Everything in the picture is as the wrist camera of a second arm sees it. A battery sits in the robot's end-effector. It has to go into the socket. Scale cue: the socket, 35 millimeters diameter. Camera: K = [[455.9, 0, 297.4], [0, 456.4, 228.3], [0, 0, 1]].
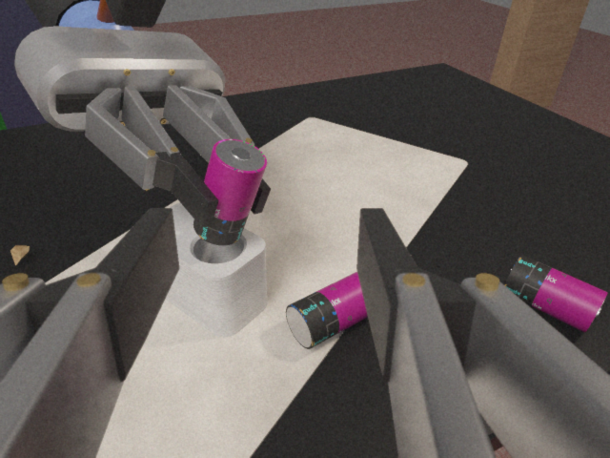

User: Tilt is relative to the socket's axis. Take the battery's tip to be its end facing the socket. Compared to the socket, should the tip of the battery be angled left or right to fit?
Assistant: Right.
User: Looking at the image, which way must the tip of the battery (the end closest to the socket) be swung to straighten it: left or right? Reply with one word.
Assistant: right
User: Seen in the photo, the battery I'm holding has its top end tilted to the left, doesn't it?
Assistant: No
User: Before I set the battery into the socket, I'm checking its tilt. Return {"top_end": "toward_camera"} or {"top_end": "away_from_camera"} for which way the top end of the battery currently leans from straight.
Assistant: {"top_end": "toward_camera"}
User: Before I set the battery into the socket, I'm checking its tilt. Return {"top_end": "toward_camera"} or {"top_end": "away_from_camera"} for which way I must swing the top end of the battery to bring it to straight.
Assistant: {"top_end": "away_from_camera"}
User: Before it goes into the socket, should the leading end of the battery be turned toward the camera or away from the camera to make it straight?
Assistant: toward
